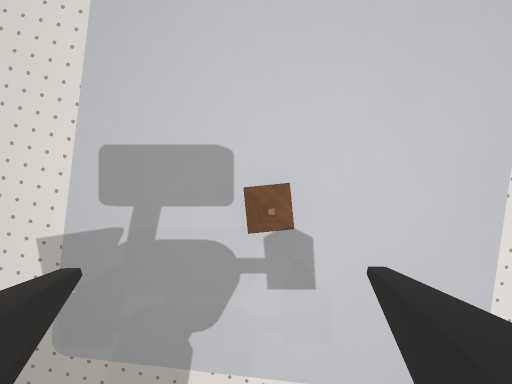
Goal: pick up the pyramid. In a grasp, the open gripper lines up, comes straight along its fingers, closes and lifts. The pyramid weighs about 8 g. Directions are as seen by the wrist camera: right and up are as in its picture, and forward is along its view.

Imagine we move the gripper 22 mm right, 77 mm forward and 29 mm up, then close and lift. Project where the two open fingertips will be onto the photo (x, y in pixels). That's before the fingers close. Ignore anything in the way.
(192, 192) and (349, 192)

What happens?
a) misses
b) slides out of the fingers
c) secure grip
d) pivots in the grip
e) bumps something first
a

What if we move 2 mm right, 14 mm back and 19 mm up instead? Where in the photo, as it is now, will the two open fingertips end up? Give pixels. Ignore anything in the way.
(56, 224) and (391, 223)

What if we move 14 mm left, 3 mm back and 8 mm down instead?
(36, 295) and (331, 293)
